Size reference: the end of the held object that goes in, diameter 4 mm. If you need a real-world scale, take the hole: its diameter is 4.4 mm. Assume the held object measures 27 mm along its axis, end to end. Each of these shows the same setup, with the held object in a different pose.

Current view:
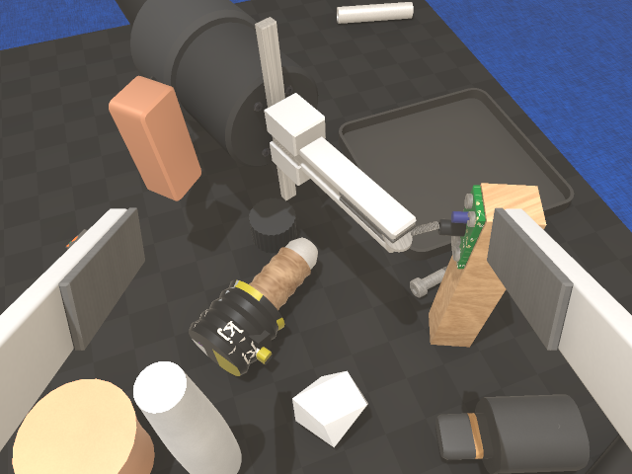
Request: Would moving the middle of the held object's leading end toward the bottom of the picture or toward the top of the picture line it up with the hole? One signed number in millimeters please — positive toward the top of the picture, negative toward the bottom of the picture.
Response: -1
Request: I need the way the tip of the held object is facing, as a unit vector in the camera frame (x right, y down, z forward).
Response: [0.96, -0.24, 0.12]
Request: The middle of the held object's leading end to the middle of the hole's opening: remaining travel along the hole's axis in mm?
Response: 1 mm

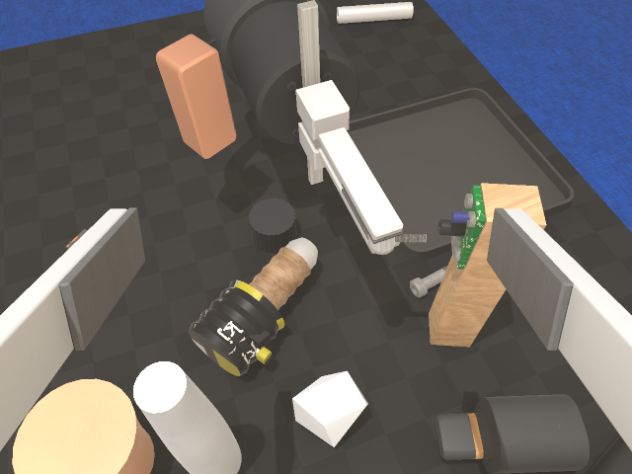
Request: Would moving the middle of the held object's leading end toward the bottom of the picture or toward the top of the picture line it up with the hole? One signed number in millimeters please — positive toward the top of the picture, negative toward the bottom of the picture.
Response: 6
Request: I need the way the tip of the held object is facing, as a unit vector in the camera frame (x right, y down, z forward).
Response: [1.00, 0.01, -0.05]
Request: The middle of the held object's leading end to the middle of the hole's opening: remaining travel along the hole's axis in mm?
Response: 7 mm

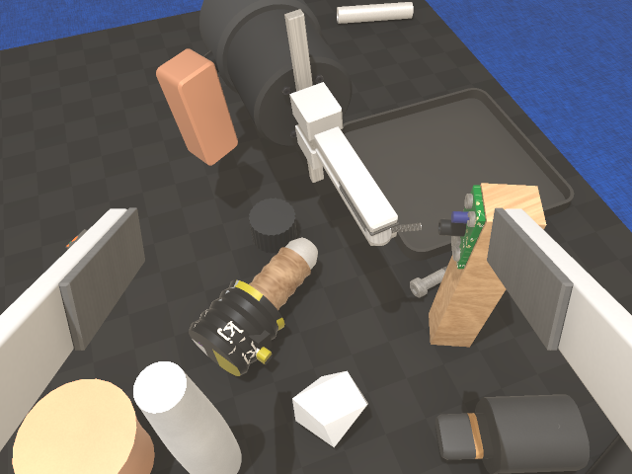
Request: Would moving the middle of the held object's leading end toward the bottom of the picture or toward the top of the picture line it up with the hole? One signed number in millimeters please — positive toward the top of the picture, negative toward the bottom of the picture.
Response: 0
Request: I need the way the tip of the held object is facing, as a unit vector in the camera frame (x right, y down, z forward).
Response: [0.99, -0.08, -0.12]
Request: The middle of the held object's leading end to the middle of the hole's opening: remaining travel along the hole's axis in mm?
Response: 7 mm

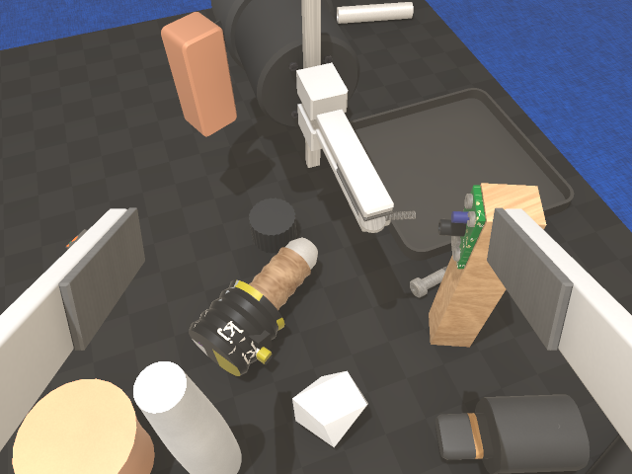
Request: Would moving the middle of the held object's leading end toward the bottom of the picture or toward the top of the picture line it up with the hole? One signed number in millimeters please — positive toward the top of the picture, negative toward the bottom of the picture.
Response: -5
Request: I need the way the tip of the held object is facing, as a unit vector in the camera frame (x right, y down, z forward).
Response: [1.00, -0.05, 0.03]
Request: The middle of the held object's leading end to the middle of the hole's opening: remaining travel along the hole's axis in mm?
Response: 11 mm

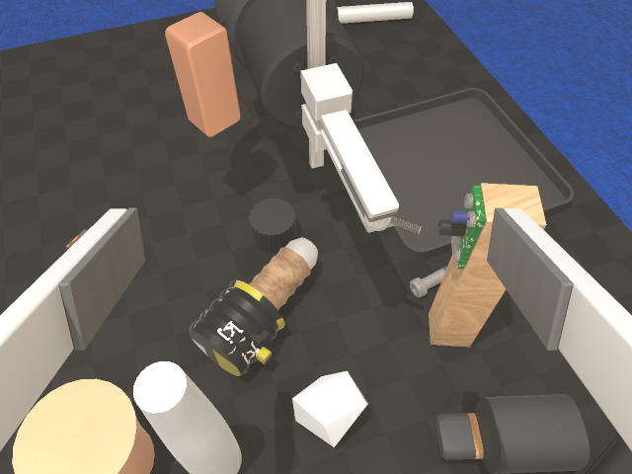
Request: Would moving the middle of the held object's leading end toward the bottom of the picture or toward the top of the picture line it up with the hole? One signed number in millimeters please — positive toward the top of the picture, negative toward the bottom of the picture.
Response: 2
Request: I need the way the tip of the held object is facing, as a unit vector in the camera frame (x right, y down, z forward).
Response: [0.90, 0.35, -0.25]
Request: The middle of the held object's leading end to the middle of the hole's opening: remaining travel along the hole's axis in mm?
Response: 9 mm

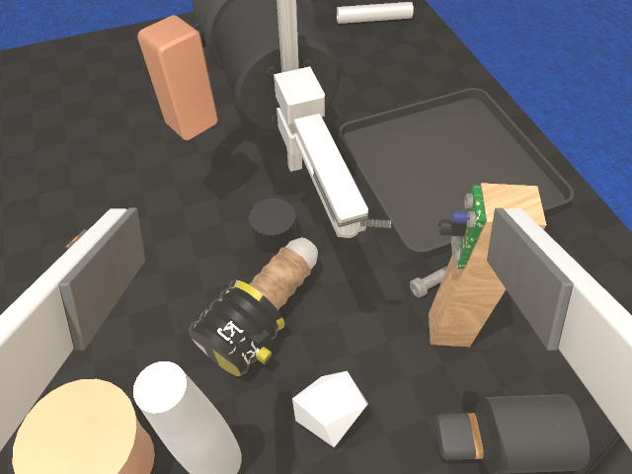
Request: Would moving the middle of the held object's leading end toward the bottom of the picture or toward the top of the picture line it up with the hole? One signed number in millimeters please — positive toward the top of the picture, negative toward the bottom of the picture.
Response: 0
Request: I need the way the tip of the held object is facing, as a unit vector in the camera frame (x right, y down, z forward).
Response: [1.00, 0.06, -0.04]
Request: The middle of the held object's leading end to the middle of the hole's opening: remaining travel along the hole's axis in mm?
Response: 23 mm

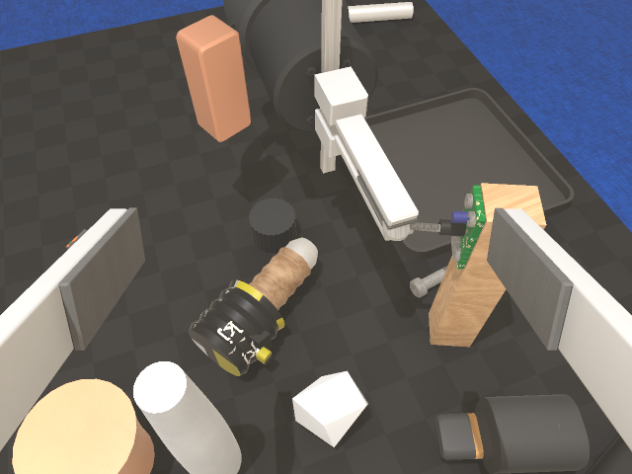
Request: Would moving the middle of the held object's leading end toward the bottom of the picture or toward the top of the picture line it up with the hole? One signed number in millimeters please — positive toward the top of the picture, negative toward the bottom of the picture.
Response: 1
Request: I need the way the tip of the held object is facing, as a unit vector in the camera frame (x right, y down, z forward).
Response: [1.00, 0.08, -0.01]
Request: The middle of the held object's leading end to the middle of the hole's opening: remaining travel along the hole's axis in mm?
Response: 0 mm

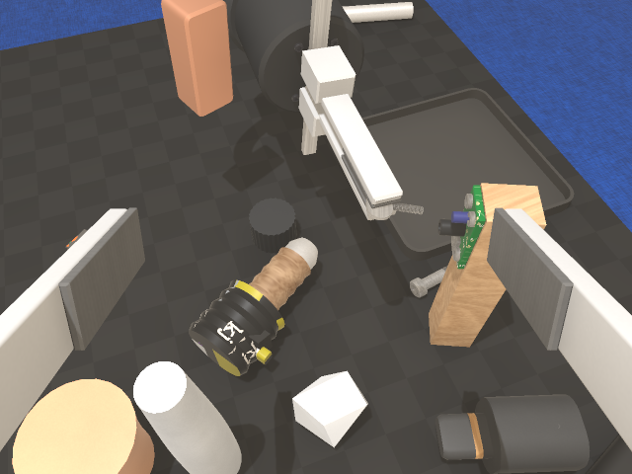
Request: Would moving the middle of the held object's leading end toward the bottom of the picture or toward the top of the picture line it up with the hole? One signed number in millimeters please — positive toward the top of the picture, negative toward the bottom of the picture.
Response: -7
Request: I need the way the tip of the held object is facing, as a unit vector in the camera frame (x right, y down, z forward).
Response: [0.99, 0.14, 0.08]
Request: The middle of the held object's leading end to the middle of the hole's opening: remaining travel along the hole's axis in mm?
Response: 9 mm
